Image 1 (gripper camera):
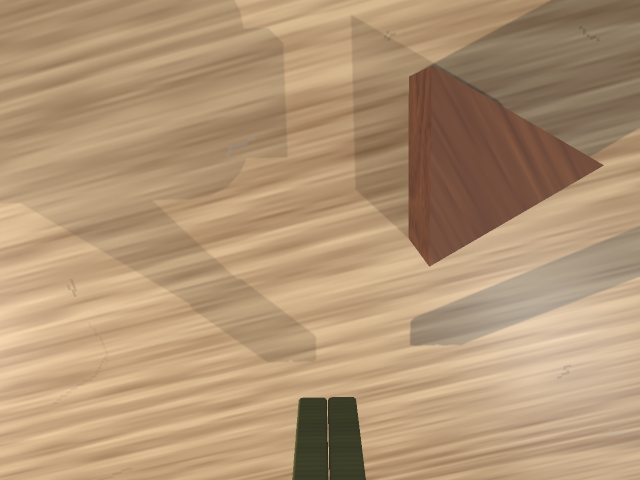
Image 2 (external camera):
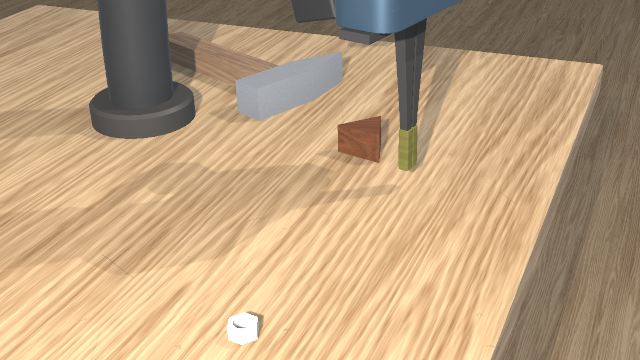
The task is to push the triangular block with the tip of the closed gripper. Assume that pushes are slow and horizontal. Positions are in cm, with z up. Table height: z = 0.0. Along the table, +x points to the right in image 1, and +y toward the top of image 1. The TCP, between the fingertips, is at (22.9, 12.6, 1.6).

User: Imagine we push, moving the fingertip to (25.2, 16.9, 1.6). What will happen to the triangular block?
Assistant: It slides along with almost no turn.
